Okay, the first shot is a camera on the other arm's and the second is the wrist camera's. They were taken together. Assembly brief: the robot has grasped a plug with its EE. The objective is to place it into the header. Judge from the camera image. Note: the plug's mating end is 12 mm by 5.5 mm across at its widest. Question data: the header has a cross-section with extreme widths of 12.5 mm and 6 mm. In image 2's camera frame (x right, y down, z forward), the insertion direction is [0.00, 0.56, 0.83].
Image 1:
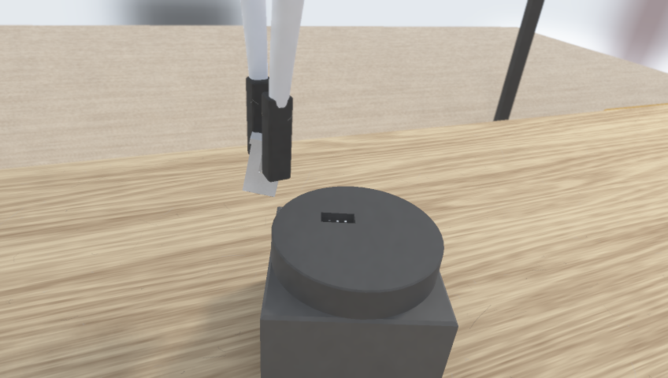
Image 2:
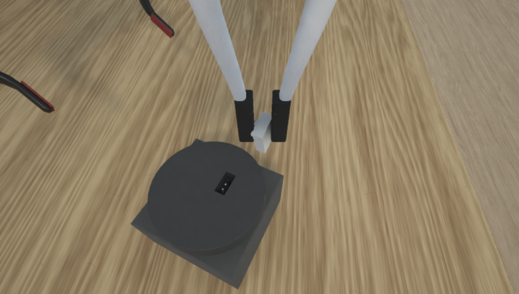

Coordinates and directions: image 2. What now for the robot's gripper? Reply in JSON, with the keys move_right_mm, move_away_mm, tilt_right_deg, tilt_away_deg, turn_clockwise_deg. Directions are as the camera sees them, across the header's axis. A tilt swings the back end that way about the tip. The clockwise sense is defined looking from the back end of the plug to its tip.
{"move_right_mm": -23.7, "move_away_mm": -19.8, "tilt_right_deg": 6, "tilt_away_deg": 9, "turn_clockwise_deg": 1}

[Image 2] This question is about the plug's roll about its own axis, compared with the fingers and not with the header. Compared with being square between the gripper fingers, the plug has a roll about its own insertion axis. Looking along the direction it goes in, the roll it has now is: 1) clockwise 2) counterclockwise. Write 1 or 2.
1

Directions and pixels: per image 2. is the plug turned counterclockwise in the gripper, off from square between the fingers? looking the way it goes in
no
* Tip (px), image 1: (259, 190)
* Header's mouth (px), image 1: (337, 217)
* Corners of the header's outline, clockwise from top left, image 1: (320, 212), (354, 213), (355, 223), (320, 221)
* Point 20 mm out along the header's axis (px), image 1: (342, 169)
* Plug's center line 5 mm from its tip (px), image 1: (261, 179)
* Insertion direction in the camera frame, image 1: [-0.08, 0.85, 0.51]
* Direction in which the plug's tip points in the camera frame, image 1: [-0.27, 0.83, 0.48]
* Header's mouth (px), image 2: (225, 183)
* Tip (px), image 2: (265, 142)
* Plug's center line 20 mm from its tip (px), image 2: (262, 126)
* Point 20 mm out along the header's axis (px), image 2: (220, 164)
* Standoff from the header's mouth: 4.3 mm
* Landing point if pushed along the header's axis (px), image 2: (265, 147)
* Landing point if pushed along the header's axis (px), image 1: (259, 200)
